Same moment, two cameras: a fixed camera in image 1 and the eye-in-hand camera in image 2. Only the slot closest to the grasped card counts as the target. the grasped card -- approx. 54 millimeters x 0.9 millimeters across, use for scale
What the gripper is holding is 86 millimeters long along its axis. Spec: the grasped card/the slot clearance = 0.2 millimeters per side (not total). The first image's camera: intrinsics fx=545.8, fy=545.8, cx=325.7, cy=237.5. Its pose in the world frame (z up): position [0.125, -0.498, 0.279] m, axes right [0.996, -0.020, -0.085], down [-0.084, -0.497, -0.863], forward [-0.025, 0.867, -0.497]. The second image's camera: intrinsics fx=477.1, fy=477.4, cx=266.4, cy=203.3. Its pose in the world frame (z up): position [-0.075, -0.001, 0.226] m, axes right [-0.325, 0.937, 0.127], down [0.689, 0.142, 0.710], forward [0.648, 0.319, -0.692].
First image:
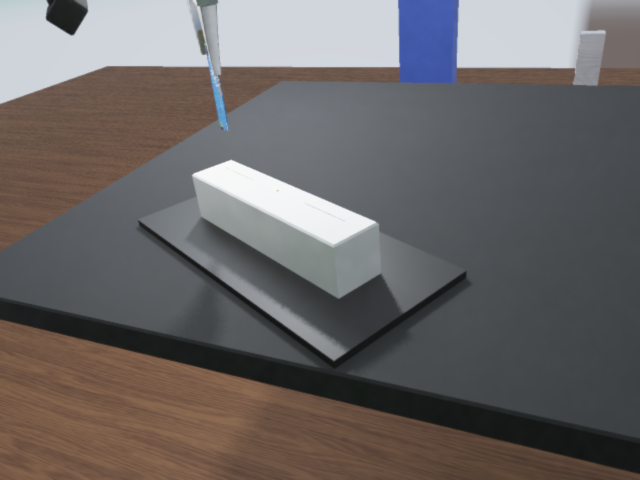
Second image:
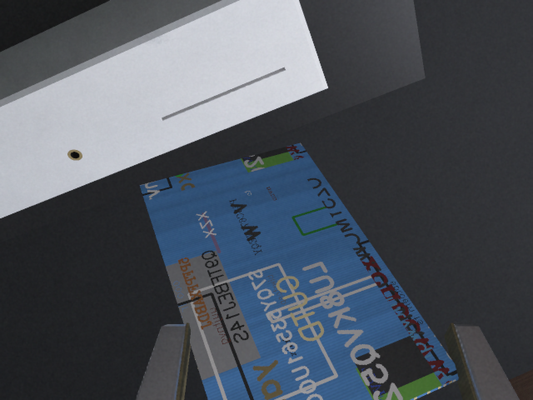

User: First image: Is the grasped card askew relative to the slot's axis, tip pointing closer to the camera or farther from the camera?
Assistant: Closer
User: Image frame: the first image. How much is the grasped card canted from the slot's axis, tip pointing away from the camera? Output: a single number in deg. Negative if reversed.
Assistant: -15
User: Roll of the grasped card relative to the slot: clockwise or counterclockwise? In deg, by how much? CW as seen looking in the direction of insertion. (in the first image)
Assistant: Clockwise, 21°
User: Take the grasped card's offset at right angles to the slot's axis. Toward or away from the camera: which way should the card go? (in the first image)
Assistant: Away from the camera
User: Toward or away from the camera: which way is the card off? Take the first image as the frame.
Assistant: Toward the camera
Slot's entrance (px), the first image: (238, 173)
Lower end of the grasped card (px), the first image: (224, 129)
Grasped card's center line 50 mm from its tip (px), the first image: (215, 78)
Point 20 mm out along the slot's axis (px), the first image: (235, 155)
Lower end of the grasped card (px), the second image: (223, 163)
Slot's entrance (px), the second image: (221, 94)
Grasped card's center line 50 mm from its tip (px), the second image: (286, 287)
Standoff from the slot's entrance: 49.6 mm
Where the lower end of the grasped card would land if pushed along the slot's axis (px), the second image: (215, 81)
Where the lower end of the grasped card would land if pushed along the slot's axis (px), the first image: (233, 175)
